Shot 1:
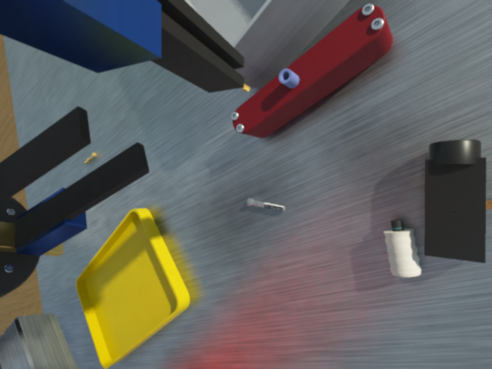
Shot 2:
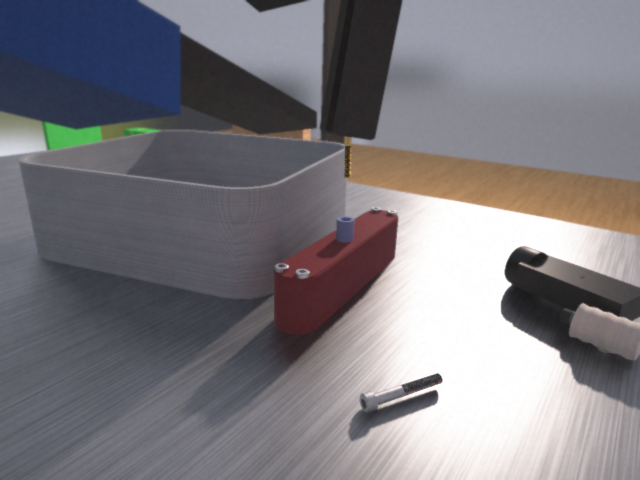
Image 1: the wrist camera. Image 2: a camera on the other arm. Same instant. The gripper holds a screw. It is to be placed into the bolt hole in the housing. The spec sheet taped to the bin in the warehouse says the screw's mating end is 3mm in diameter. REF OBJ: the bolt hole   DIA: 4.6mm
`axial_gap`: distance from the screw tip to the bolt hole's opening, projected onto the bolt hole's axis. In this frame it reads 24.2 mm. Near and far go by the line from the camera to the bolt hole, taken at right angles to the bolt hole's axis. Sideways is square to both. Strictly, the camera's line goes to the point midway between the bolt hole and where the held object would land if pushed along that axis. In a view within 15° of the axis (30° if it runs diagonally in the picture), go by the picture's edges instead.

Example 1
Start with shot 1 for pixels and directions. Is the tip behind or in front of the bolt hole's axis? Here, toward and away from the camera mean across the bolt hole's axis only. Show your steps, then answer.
Shot 1: tip at [247, 89], bolt hole at [285, 75]
Shot 2: tip at [347, 177], bolt hole at [345, 219]
Let g be the gap along the axis, d the offset away from shot 1's camera, and s the offset downward in shot 1
s ≈ 16.0 mm
In shot 1 it looks 13.0 mm out along the axis: 0.56 g + 0.83 d - 0.07 s = 13.0
In shot 2 it looks 18.0 mm out along the axis: 0.95 g - 0.01 d - 0.31 s = 18.0
Solving: g = 24.2 mm, d = 0.7 mm
Final answer: Behind
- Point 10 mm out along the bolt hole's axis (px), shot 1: [276, 70]
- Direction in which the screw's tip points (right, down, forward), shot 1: [0.57, 0.06, 0.82]
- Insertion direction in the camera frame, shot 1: [0.57, 0.00, 0.82]
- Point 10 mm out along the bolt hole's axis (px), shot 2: [346, 199]
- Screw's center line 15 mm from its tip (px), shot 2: [347, 142]
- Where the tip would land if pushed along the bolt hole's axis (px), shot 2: [344, 230]
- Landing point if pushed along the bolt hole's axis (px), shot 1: [270, 100]
